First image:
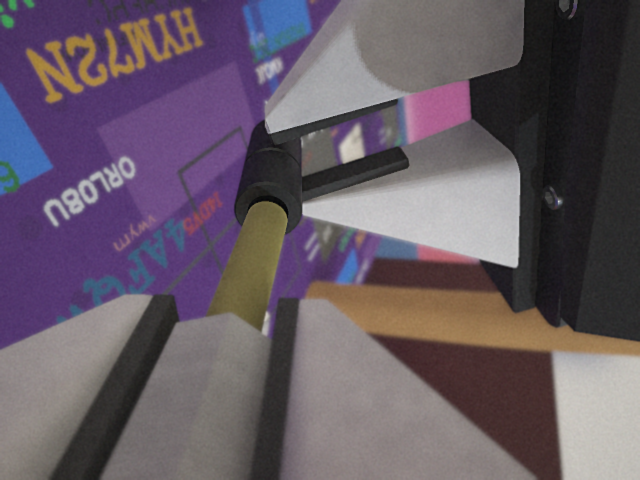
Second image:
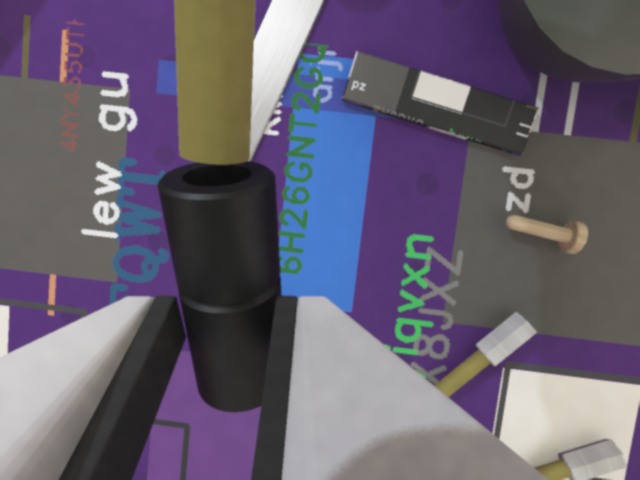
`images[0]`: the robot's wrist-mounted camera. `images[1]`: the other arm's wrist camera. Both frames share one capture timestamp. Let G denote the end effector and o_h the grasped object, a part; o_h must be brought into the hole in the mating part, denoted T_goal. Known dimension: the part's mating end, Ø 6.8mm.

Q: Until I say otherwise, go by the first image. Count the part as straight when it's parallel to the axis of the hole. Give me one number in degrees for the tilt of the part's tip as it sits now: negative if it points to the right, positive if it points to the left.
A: -6°

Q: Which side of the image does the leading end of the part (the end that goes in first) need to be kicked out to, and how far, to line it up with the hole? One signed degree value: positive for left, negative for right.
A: 6°

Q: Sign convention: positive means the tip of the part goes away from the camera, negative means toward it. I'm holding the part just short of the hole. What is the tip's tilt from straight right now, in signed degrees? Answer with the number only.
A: 4

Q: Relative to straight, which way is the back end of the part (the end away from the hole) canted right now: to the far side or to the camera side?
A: Camera side
